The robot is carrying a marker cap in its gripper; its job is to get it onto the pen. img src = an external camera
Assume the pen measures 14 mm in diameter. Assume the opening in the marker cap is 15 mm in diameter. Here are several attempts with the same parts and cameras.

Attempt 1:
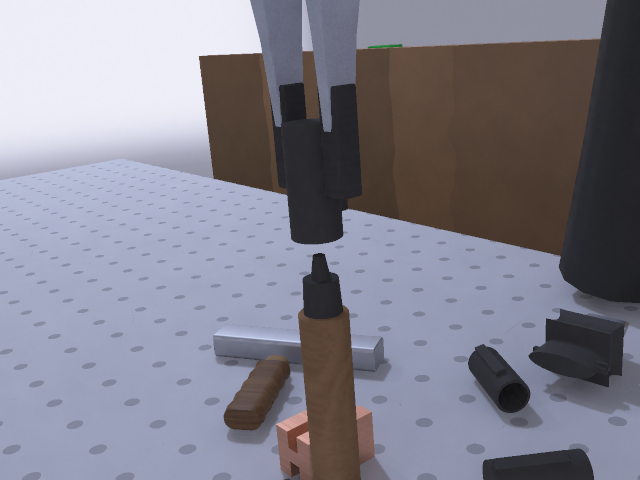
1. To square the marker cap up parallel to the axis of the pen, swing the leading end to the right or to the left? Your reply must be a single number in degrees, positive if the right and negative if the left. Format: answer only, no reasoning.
0
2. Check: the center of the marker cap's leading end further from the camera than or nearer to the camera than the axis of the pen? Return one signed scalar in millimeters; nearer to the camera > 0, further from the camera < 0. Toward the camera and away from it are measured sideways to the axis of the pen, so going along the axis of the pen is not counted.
0
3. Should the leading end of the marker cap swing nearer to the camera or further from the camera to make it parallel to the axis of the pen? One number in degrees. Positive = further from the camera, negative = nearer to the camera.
0
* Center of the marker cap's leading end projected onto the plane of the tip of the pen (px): (318, 255)

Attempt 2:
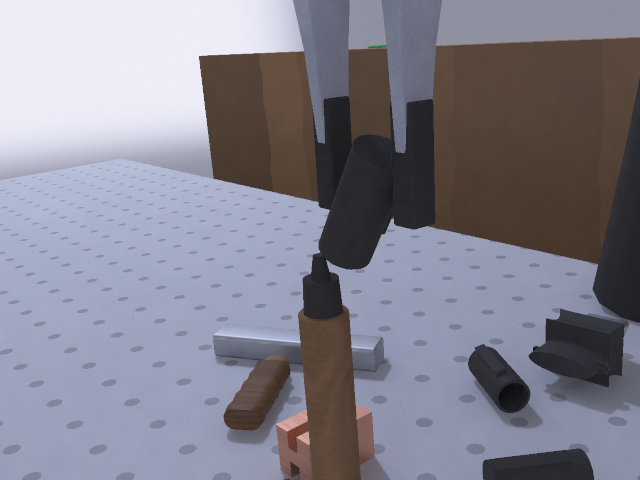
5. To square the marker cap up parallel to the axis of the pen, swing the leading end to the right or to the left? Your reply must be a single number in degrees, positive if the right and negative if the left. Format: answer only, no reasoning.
19
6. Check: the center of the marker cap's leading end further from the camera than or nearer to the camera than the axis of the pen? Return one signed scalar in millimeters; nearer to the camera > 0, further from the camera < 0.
13
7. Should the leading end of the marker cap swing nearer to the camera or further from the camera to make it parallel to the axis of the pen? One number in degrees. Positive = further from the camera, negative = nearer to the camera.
-23
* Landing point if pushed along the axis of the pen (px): (345, 265)

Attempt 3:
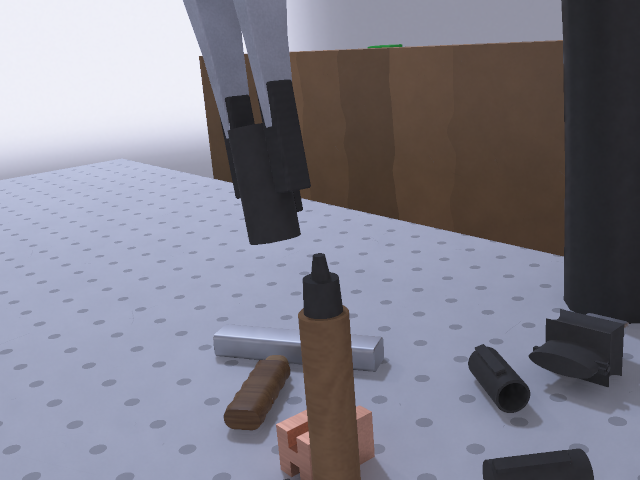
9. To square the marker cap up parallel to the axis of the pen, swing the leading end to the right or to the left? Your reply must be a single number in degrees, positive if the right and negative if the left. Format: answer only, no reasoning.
-5
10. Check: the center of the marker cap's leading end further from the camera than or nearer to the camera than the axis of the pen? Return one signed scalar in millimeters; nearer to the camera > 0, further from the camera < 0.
-2
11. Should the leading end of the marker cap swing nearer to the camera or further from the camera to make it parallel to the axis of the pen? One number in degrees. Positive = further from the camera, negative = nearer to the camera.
10
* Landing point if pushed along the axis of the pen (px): (277, 257)

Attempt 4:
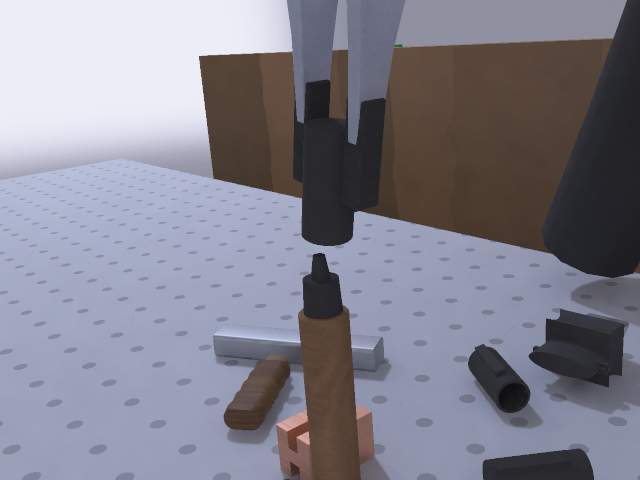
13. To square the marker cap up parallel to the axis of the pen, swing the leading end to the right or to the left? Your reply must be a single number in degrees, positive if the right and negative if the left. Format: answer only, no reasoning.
6
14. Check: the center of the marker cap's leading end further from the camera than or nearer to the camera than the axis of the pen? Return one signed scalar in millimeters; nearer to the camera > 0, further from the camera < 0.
-4
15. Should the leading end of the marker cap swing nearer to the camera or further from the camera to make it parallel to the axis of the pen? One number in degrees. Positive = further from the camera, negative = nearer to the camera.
-9
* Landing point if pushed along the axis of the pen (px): (328, 251)

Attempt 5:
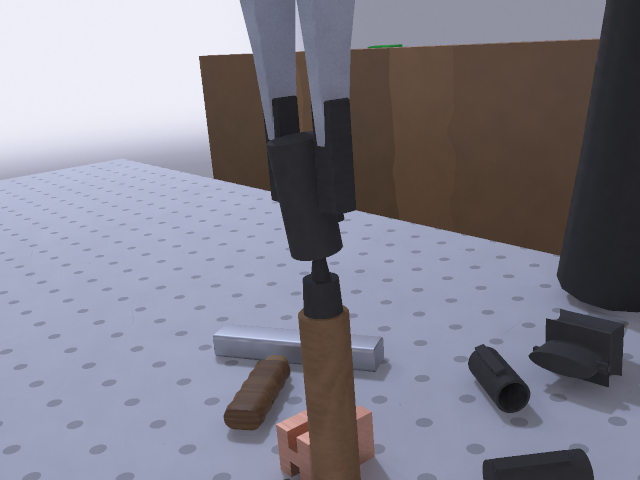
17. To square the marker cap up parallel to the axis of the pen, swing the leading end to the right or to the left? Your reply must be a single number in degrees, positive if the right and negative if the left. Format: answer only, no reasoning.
-7
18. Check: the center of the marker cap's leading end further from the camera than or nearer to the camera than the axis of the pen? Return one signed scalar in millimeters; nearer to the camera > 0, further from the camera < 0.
3
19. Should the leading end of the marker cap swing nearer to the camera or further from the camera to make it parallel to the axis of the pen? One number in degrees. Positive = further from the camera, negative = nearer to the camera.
-2
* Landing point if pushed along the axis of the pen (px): (317, 258)

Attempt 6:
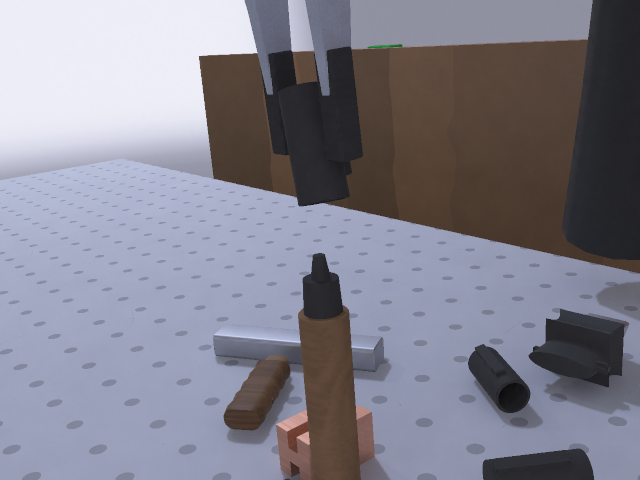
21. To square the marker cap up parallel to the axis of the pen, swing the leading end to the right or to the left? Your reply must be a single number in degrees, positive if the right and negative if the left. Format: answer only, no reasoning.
-6
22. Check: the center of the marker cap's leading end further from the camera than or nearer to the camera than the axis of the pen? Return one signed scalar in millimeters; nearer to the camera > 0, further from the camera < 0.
-3
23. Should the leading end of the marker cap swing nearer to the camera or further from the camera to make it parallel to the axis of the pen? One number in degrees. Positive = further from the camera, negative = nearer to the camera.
16
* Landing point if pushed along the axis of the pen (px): (328, 251)

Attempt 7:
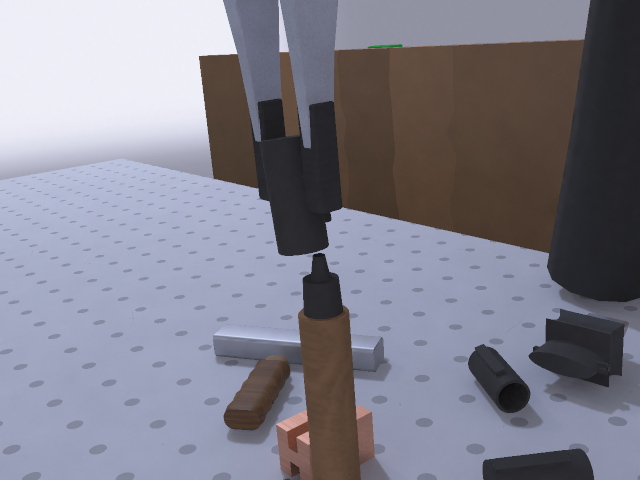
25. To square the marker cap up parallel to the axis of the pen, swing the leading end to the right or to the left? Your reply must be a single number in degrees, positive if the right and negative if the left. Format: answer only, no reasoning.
-4
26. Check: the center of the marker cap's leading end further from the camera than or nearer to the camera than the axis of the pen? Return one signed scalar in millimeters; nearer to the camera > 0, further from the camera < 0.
-4
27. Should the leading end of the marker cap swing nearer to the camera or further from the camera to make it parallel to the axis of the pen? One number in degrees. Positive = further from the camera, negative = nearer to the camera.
6
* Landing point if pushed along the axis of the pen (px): (304, 252)

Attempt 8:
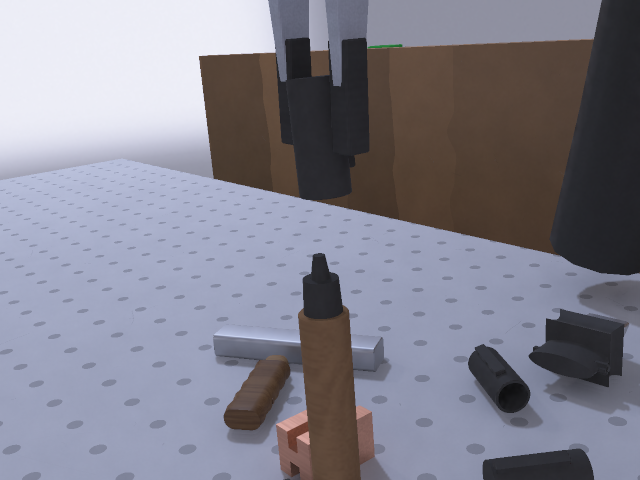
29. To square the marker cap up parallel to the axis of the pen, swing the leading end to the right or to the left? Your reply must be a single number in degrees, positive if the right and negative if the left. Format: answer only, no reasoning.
-2
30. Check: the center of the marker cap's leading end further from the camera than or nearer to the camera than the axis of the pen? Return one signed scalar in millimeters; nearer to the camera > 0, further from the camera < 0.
-3
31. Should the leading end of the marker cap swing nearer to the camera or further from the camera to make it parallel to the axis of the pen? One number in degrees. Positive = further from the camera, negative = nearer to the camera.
2
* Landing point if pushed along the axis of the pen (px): (330, 251)
